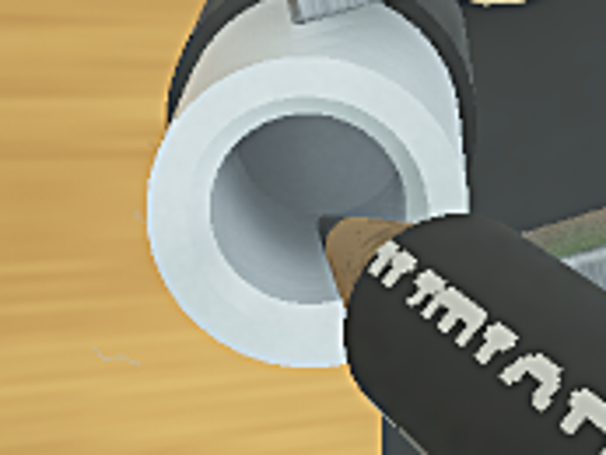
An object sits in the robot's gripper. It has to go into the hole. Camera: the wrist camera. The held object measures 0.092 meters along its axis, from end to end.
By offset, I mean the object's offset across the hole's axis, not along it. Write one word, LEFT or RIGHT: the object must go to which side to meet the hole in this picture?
LEFT
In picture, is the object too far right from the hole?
Yes
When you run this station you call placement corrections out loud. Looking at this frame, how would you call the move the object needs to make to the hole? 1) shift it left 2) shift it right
1
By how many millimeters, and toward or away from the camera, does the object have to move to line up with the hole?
1.6 mm away from the camera.
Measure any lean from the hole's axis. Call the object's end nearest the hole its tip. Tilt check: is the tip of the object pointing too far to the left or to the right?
left
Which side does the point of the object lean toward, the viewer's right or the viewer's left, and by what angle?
The viewer's left, 21°
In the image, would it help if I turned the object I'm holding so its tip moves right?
Yes
